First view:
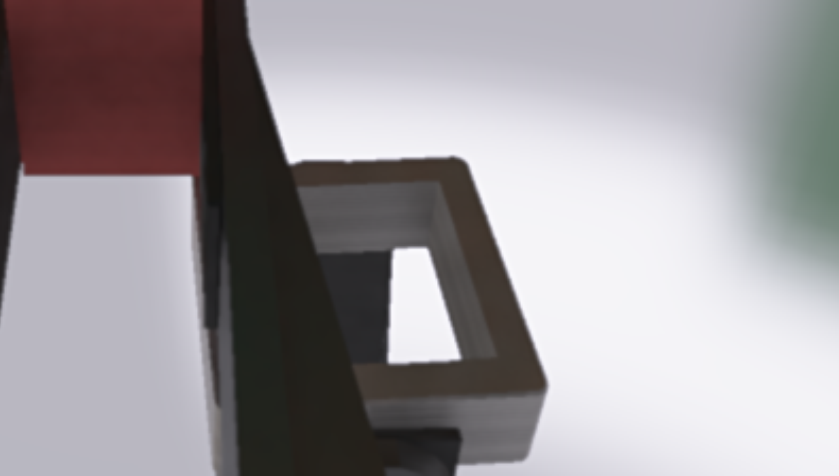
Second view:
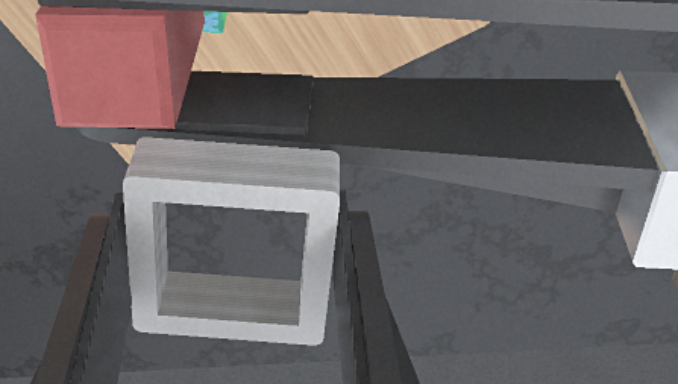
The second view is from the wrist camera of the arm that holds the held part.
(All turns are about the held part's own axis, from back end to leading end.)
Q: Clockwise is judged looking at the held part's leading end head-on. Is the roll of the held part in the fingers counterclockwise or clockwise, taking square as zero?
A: Counterclockwise
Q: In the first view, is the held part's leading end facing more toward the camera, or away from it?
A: Toward
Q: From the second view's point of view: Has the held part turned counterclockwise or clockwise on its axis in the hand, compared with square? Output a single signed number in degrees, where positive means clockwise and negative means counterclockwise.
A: 3.5
